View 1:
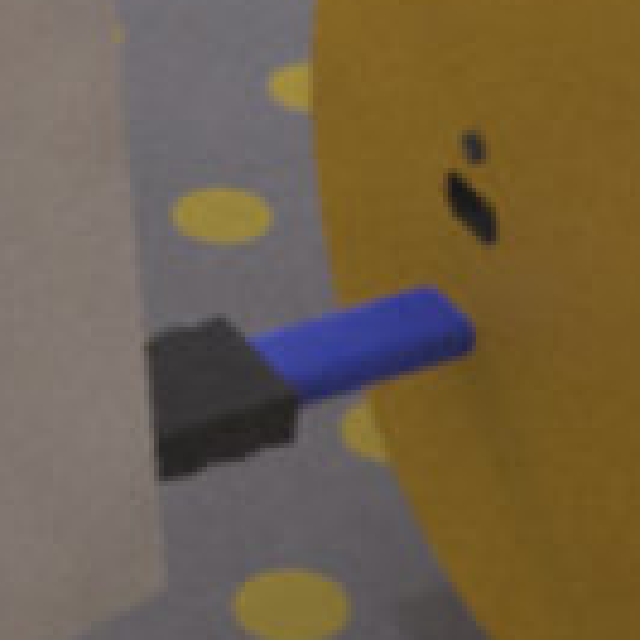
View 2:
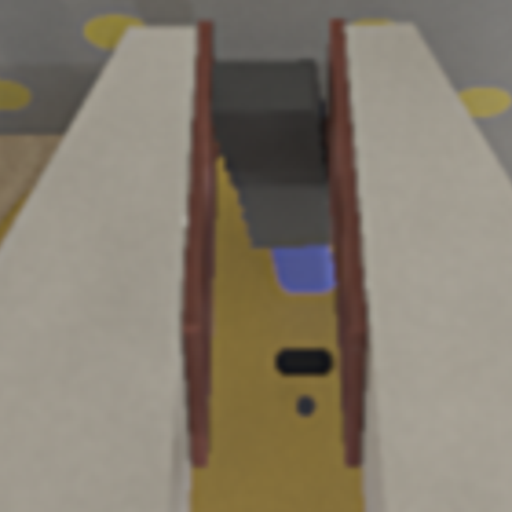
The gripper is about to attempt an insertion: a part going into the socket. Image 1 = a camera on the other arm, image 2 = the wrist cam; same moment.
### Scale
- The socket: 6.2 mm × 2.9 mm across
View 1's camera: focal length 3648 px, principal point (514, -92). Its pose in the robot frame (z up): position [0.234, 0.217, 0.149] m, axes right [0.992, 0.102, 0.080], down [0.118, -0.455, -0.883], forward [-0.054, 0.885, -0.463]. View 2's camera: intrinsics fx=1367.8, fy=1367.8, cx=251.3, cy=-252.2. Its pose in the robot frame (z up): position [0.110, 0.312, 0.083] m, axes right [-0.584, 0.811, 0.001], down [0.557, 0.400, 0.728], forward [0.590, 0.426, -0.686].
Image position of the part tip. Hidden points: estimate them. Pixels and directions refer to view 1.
(448, 319)
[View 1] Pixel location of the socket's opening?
(471, 208)
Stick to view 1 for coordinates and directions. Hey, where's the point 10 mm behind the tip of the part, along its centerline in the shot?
(310, 362)
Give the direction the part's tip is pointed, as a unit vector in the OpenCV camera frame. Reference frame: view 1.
[0.80, -0.18, 0.57]
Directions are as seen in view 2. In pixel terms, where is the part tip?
(307, 280)
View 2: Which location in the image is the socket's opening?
(304, 361)
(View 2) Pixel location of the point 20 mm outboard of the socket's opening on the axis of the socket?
(306, 282)
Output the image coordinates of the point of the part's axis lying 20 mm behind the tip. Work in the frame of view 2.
(289, 202)
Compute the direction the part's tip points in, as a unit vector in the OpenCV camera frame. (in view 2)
[0.11, 0.65, 0.75]
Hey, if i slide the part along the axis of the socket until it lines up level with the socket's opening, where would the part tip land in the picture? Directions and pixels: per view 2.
(306, 282)
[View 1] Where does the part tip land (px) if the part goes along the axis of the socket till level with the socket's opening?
(457, 317)
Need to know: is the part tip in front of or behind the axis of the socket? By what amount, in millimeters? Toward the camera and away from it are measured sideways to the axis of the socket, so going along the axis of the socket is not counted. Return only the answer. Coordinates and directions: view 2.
8 mm behind
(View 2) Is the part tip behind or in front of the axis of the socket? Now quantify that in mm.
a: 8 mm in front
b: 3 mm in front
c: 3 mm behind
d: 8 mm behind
d
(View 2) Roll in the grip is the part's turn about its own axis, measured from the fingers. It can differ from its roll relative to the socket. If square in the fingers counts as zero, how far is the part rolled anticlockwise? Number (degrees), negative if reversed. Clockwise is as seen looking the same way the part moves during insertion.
-2
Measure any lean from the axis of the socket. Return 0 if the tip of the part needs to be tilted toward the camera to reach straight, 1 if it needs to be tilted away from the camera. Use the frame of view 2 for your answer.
0
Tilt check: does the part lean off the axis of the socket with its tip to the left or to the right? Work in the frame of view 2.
right
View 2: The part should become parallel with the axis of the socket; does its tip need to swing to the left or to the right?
left
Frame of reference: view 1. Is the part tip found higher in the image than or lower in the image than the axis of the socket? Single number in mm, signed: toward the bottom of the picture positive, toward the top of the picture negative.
6
